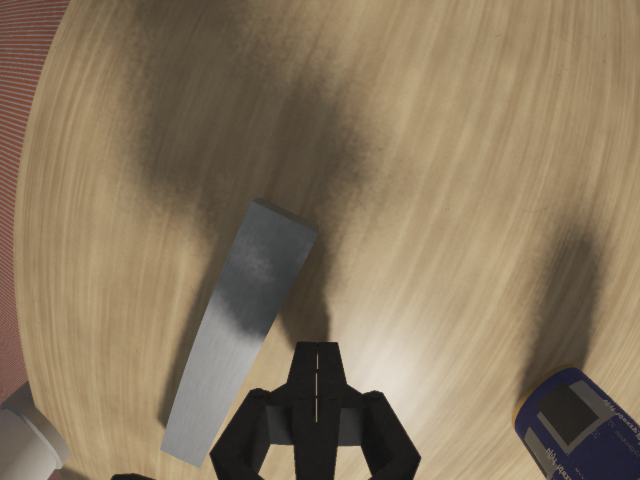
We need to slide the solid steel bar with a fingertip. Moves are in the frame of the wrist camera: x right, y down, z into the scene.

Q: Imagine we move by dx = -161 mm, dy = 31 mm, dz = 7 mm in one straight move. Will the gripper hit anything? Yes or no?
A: Yes

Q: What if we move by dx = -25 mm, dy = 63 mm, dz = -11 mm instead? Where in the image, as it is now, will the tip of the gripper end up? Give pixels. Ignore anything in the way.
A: (270, 470)
